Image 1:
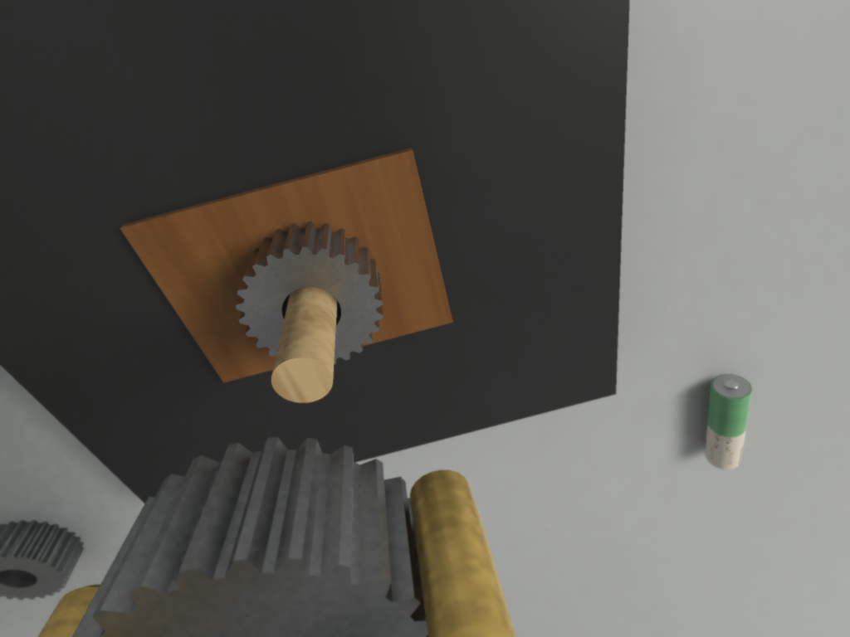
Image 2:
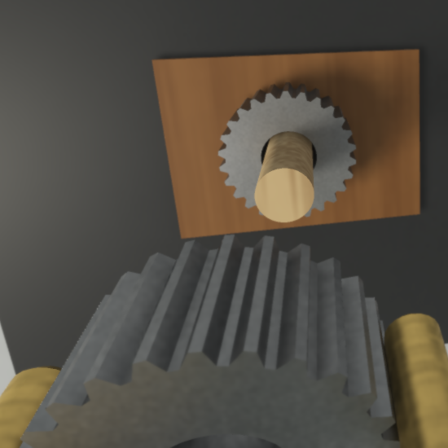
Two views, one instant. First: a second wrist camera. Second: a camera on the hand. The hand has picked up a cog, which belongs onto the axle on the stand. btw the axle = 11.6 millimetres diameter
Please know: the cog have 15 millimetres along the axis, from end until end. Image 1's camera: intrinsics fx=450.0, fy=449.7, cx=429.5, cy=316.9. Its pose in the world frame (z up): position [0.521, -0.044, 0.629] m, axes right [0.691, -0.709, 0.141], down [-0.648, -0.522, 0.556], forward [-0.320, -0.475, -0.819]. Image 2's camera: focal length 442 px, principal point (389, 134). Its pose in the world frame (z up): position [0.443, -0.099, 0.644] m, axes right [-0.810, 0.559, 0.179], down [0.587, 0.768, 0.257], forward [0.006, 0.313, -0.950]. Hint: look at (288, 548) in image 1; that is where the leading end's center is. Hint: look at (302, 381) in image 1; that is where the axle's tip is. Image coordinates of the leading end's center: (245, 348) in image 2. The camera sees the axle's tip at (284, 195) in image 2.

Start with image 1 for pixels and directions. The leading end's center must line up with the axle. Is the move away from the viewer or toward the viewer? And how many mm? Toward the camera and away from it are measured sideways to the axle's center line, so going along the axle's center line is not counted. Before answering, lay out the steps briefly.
Image 1: leading end at (288, 548), axle at (302, 381)
Image 2: leading end at (245, 348), axle at (284, 195)
Let g be the gap along the axis, d the offset away from image 1's camera, and s the offset to the right in image 1
s ≈ 1.1 mm
In image 1 it looks 20.2 mm out along the axis: 0.67 g + 0.74 d - 0.01 s = 20.2
In image 2 it looks 18.7 mm out along the axis: 0.39 g - 0.89 d - 0.25 s = 18.7
Solving: g = 36.2 mm, d = -5.5 mm
=> Away, 5.5 mm
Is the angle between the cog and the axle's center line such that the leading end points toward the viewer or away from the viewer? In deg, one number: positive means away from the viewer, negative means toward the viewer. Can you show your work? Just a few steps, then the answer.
If it were straight, the cog would be seen about 60° from end-on
It's seen about 51° from end-on
Its tail end leans 60 - 51 = 9° toward the viewer, so its leading end points away from the viewer
=> 9
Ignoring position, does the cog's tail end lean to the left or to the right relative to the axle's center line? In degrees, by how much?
Left, 2 degrees
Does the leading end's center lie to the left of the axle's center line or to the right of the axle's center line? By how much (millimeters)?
Right, 1.1 mm
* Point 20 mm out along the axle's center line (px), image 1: (290, 466)
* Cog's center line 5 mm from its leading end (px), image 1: (282, 587)
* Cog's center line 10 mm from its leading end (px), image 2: (230, 431)
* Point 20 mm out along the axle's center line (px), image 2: (278, 245)
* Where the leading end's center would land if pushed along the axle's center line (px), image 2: (269, 217)
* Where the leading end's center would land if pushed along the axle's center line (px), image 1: (311, 359)
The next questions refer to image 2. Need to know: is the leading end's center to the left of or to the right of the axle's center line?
Left
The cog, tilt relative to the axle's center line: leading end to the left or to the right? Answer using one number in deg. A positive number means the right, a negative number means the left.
0
